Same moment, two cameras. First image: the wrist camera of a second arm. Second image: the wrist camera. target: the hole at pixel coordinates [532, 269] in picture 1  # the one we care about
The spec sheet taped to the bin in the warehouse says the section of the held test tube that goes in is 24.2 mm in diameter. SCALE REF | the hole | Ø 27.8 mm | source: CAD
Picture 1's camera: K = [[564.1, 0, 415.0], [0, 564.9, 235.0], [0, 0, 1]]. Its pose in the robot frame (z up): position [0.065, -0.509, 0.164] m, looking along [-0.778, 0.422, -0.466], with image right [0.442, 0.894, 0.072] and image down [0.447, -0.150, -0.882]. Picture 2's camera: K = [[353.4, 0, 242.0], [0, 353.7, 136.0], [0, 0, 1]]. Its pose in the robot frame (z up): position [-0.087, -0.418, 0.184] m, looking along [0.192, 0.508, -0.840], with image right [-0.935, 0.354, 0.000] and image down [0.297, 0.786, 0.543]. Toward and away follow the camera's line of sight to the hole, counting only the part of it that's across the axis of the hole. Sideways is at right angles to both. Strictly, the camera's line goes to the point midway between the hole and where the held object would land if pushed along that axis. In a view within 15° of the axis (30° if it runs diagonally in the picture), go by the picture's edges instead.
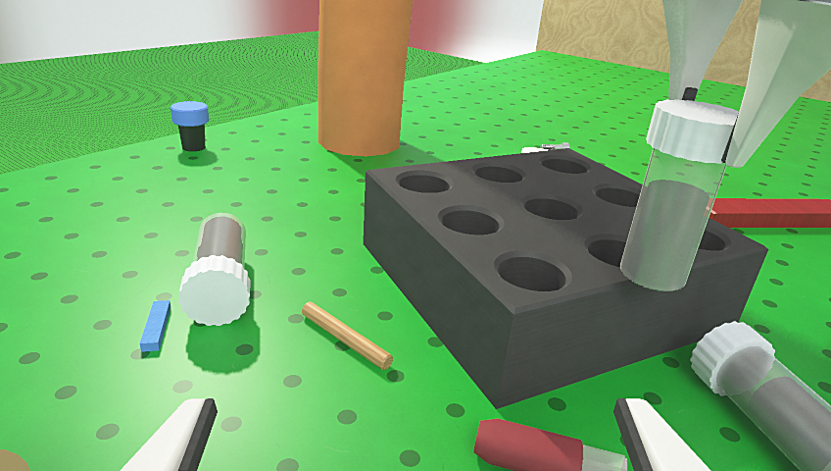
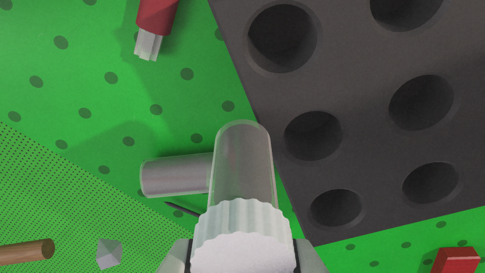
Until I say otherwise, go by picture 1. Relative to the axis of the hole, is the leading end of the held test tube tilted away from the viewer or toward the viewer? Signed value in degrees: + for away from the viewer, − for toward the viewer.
0
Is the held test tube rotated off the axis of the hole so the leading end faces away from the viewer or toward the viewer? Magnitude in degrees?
0°
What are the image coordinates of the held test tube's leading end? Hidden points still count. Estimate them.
(651, 275)
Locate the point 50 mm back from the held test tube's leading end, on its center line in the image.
(690, 152)
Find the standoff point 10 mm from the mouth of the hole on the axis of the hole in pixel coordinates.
(536, 248)
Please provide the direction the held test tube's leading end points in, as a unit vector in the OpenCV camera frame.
[-0.07, 0.88, 0.47]
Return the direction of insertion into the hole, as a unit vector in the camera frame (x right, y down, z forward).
[-0.07, 0.88, 0.47]
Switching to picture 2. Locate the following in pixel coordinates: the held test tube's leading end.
(242, 141)
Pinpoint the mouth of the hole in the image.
(282, 42)
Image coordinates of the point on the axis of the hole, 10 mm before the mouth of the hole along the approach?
(285, 50)
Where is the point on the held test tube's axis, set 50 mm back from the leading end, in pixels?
(242, 229)
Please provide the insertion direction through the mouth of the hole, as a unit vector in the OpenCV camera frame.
[0.00, -0.54, 0.84]
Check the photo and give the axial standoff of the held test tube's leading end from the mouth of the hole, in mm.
7.4 mm
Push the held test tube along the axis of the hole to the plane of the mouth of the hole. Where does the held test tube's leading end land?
(242, 132)
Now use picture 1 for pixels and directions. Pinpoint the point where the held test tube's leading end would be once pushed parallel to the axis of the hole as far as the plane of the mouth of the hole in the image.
(646, 291)
